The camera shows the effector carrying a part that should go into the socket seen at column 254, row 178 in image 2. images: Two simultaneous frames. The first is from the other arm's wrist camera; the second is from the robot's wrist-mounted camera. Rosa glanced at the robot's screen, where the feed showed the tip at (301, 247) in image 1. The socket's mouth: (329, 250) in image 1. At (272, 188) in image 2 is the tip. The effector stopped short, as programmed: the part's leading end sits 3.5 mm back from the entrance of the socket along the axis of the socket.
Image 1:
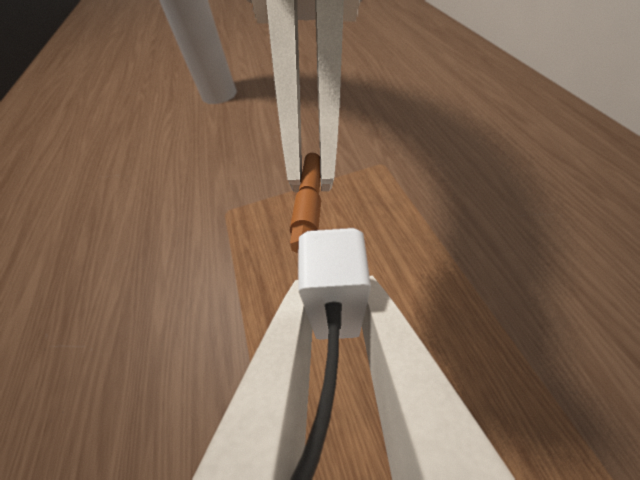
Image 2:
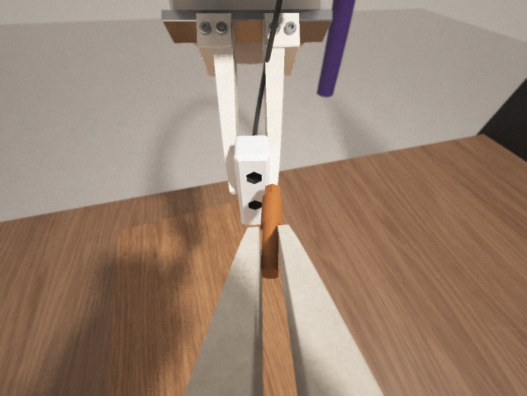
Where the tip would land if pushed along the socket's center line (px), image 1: (301, 258)
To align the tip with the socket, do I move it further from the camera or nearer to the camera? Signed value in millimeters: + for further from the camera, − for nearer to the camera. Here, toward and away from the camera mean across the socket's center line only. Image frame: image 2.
-4.1
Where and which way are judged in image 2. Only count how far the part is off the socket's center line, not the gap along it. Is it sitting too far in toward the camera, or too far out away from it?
Too far out away from it
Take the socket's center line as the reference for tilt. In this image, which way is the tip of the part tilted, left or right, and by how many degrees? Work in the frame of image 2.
Right, 6 degrees
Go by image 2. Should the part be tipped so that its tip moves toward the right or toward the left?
Its tip should move toward the left.
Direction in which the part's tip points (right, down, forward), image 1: [-0.07, 0.78, -0.62]
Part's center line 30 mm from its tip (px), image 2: (270, 248)
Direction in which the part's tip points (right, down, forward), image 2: [0.05, -0.82, 0.57]
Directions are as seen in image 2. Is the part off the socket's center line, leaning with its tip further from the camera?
No
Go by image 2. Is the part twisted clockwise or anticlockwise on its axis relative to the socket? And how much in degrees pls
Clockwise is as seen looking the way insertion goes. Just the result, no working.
Anticlockwise, 4°
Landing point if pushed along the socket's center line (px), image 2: (272, 183)
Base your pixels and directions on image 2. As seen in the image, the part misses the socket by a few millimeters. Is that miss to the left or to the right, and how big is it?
To the right, 8.4 mm
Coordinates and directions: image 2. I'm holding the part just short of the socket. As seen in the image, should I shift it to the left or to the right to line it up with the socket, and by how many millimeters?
To the left, 8.4 mm
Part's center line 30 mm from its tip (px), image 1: (310, 183)
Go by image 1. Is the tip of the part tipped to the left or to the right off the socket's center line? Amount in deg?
Left, 6°
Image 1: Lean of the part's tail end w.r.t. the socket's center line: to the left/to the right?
Right
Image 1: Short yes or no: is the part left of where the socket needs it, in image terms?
Yes
